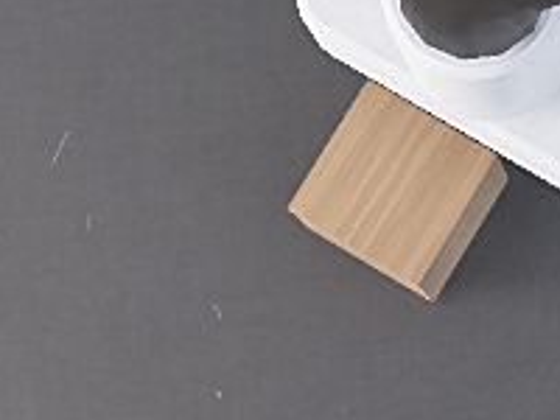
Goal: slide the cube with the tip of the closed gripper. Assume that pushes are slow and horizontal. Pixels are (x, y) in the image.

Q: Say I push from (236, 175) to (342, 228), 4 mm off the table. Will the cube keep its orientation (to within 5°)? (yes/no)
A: no
